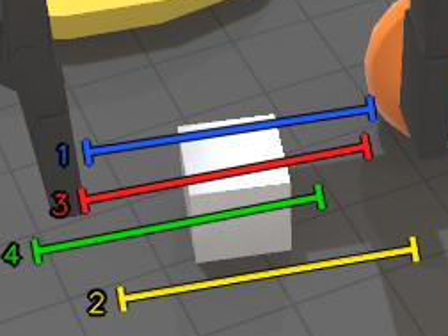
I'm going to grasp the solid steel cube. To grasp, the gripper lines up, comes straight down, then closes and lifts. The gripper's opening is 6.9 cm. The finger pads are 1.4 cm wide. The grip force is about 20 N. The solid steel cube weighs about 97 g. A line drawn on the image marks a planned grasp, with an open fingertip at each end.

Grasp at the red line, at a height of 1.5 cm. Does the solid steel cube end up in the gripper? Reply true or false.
true
